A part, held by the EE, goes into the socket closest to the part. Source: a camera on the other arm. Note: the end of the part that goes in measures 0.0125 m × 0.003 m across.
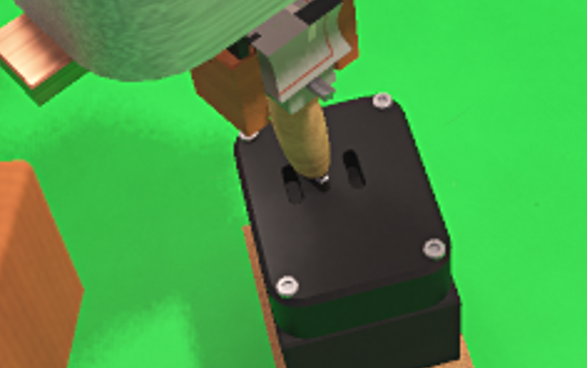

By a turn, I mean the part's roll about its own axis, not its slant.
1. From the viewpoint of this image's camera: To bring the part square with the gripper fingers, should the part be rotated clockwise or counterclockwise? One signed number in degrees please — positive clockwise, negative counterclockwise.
0
